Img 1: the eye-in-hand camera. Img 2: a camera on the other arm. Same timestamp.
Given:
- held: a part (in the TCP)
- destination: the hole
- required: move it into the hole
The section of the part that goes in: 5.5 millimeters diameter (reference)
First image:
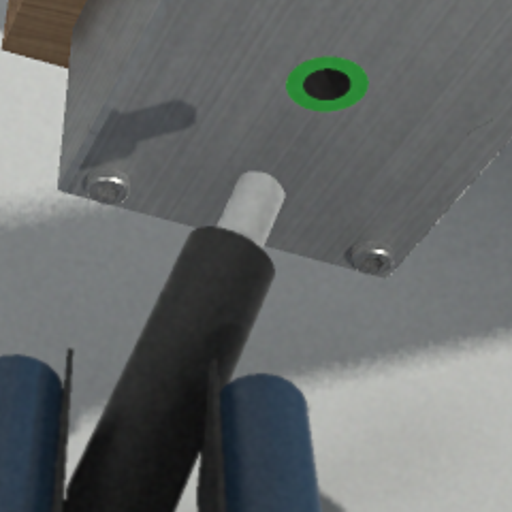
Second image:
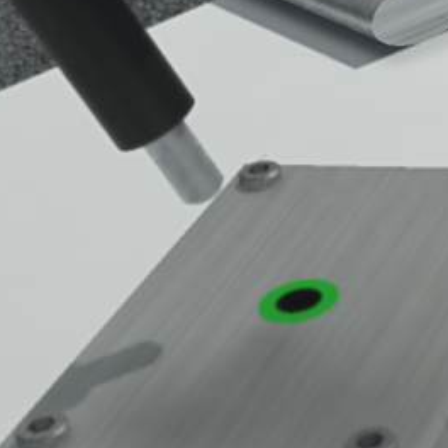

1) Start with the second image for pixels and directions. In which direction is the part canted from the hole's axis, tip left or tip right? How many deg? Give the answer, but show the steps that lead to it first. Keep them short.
Tip at [207, 194]
20 mm back along its center line: [112, 62]
If it were straight, that would be at [174, 41]
The difference has a component of 65.5 px left
At about 9.15 px/mm, that's 65.5 / 9.15 = 7.2 mm
Its rear end leans asin(7.2 / 20) = 21° that way, so its tip points right
Answer: 21 degrees right
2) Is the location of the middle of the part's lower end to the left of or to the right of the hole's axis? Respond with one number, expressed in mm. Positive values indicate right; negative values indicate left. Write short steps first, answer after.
Tip at [207, 194], hole at [298, 300]
Gap along the axis ≈ 16.0 mm
Pushed straight in, it lands at [231, 309]
Its miss has a component of 67.6 px left
Scale that way ≈ 8.52 px/mm
Offset = 67.6 / 8.52 = 7.9 mm
Answer: -7.9
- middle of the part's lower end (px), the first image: [264, 183]
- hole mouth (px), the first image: [327, 84]
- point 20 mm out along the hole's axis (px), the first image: [338, 218]
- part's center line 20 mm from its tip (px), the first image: [199, 325]
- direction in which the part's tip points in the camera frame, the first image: [0.43, -0.64, 0.64]
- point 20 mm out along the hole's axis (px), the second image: [270, 156]
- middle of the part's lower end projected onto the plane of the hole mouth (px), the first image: [260, 79]
